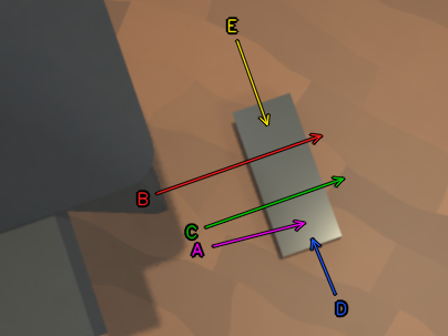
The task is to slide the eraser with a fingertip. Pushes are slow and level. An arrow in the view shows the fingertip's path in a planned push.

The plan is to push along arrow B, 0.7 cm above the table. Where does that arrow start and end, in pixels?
From (156, 193) to (320, 135)

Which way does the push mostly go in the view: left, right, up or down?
right

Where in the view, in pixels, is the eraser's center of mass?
(287, 177)

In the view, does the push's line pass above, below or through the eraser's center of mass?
Above it

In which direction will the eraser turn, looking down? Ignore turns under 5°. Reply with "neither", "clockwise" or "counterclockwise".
clockwise
